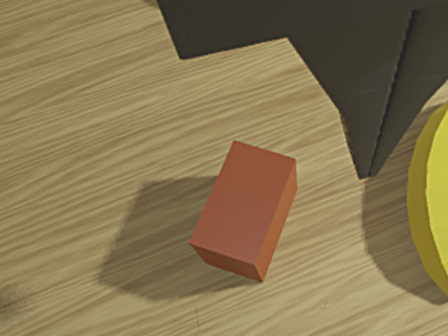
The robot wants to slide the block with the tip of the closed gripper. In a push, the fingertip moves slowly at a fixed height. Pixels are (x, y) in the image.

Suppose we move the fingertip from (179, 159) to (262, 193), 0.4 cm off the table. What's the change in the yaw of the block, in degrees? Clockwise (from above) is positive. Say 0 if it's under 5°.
37

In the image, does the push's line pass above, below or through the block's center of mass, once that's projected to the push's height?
Above it

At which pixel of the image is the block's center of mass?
(248, 213)
